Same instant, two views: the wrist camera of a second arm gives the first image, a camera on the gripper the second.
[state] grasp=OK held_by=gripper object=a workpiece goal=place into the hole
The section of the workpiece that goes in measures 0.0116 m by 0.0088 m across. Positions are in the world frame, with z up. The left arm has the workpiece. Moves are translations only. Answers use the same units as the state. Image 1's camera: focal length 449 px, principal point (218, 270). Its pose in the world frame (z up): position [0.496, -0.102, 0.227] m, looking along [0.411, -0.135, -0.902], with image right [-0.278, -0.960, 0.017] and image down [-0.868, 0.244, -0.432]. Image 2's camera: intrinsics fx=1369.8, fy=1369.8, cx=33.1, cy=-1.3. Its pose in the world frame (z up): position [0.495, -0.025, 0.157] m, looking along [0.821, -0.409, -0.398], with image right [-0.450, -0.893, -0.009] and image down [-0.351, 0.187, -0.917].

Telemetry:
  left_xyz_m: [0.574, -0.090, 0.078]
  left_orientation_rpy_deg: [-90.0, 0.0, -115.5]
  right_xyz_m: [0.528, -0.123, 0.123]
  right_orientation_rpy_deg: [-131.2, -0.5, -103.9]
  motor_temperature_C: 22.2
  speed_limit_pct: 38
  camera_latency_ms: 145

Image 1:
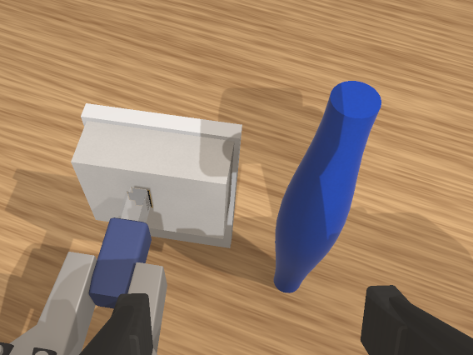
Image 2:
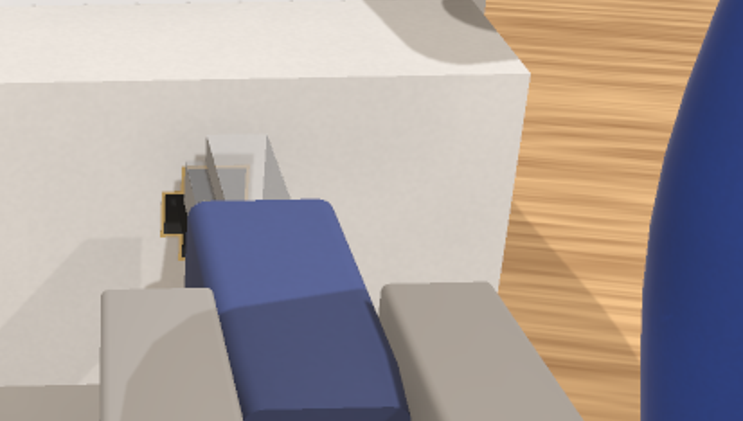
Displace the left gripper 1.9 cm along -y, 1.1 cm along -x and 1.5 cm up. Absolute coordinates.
[0.563, -0.109, 0.093]
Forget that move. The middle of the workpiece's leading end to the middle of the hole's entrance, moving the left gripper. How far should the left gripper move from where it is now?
[0.004, -0.001, -0.007]
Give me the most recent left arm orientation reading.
[-90.0, 0.0, -115.5]
